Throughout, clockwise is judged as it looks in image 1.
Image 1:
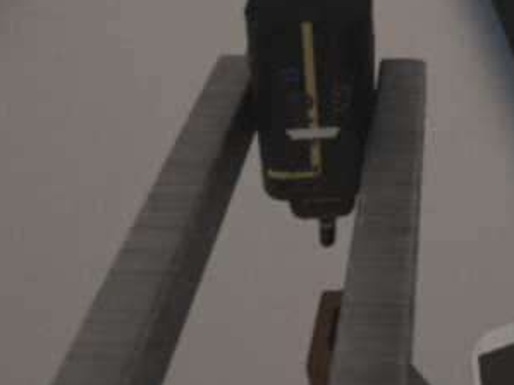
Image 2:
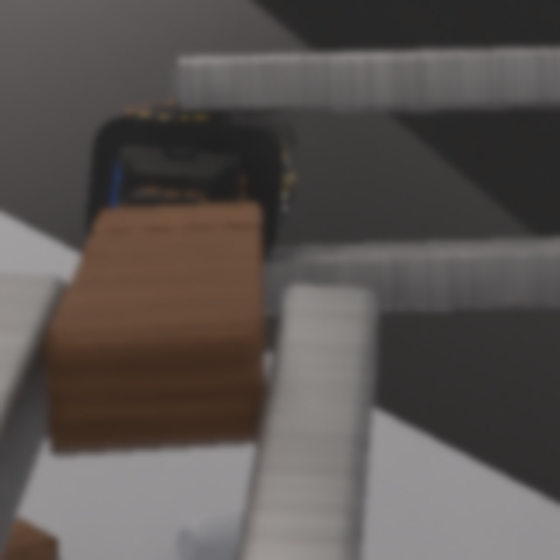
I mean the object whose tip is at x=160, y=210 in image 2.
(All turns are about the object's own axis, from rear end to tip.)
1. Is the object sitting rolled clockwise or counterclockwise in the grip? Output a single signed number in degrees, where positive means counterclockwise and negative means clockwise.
6

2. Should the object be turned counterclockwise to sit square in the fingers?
no
